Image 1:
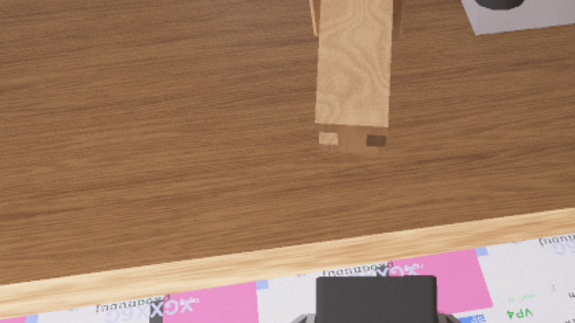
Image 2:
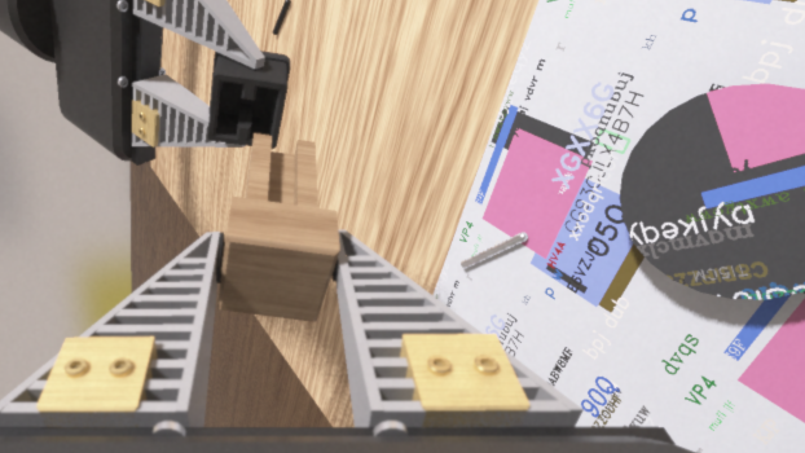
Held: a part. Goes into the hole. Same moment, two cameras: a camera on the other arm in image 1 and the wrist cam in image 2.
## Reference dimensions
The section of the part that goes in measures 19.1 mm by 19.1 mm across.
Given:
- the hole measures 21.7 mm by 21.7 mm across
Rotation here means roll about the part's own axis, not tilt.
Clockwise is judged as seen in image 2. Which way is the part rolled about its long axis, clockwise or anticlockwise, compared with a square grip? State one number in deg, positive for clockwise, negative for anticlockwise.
10
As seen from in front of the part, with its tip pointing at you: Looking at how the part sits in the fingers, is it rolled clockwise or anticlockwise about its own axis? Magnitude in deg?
anticlockwise, 10°
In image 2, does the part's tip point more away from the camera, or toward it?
away
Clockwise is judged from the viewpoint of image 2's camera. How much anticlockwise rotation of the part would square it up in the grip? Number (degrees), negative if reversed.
10
